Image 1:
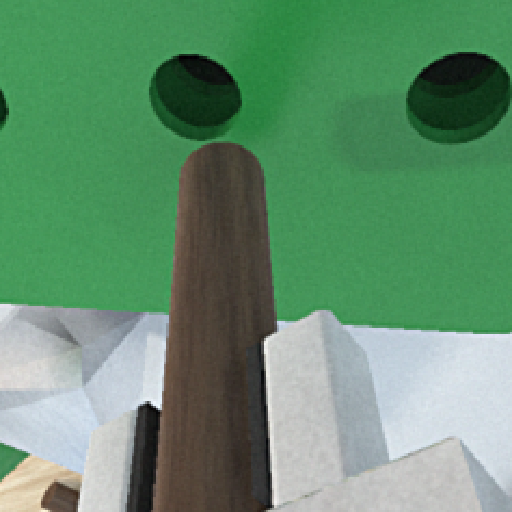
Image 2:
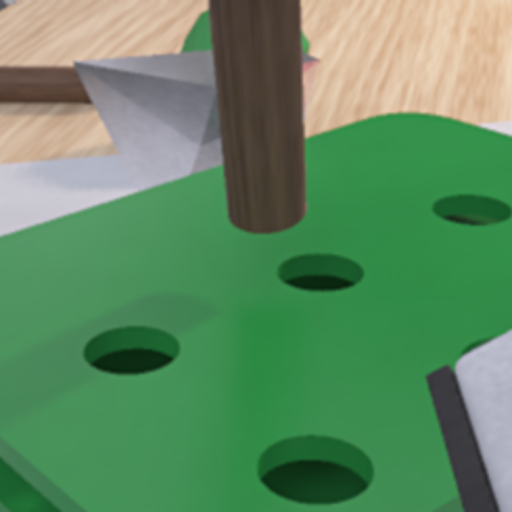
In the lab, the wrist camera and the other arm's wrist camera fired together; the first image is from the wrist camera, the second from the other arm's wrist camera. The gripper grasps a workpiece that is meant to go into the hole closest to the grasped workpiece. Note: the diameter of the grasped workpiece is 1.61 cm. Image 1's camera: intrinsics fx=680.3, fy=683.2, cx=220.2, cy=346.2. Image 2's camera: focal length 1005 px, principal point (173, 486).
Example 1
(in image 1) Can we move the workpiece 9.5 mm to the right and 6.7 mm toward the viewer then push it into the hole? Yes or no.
No. That move goes the wrong way. Swing the workpiece's rear end 8° to the left and 8° away from the viewer, pivoting on its tip. Shift the workpiece 9.5 mm to the left and 6.7 mm toward the viewer. Then slide it straight in.
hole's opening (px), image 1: (195, 99)
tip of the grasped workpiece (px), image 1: (222, 180)
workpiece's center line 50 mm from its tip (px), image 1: (222, 373)
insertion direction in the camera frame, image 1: [0.17, -0.76, 0.63]
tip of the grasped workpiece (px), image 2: (267, 211)
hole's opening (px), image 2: (320, 272)
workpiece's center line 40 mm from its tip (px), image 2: (255, 11)
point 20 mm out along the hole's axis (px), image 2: (325, 177)
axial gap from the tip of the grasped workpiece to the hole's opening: 12.1 mm
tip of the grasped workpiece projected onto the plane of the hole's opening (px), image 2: (265, 266)
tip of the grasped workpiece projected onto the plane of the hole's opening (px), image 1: (232, 143)

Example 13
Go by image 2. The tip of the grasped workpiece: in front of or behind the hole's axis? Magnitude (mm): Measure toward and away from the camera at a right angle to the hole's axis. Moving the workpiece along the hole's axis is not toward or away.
behind, 2.4 mm

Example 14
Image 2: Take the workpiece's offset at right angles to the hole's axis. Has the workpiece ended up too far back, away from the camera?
Yes
